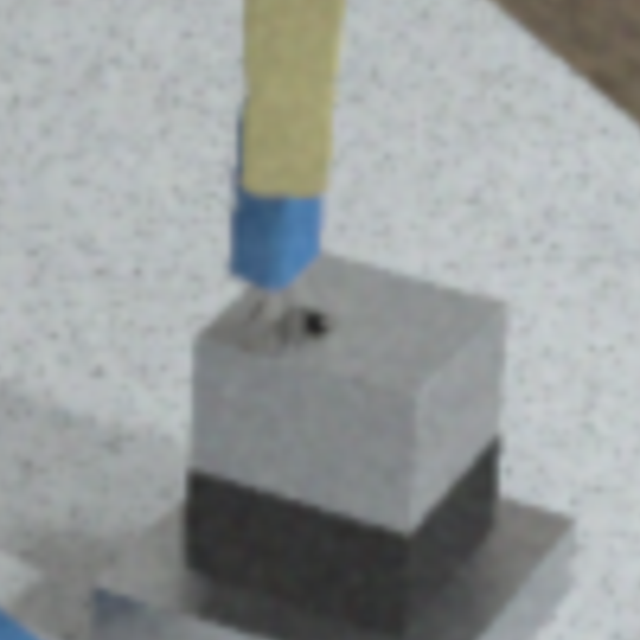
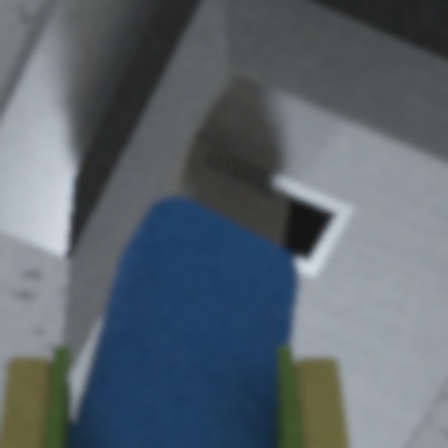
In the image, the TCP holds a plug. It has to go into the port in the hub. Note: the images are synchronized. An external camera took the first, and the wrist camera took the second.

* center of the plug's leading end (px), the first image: (268, 331)
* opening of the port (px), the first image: (295, 324)
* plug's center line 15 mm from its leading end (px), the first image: (274, 262)
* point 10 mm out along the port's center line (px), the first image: (297, 274)
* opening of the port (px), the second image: (273, 217)
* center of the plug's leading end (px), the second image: (226, 185)
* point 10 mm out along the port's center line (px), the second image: (278, 268)
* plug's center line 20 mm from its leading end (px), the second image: (204, 294)
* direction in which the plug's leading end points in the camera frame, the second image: [0.13, -0.45, 0.89]
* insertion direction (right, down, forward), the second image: [0.00, -0.42, 0.91]
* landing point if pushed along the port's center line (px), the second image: (226, 179)
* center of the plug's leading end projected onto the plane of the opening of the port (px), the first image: (268, 337)
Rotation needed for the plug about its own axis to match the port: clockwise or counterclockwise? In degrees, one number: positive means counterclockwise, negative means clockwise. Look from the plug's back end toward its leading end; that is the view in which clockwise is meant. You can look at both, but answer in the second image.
3
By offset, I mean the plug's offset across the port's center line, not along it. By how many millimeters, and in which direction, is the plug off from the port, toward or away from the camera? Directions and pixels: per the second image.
4.9 mm toward the camera
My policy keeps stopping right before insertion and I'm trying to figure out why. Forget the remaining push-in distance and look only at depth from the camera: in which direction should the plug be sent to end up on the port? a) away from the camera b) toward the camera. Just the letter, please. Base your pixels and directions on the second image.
a
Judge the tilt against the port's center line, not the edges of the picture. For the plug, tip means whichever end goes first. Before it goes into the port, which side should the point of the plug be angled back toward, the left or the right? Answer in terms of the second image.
It should be angled back toward the left.
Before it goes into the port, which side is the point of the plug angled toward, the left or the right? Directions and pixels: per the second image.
It's angled toward the right.
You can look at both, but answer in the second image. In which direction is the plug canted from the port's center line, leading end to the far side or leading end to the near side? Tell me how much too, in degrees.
1 deg to the near side
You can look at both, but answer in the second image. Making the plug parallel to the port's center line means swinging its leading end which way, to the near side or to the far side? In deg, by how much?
1 deg to the far side
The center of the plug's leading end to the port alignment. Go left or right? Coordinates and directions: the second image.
right
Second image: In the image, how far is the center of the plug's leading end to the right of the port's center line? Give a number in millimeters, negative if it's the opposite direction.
-4.6
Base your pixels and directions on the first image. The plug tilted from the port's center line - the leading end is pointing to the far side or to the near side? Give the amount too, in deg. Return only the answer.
8 deg to the far side
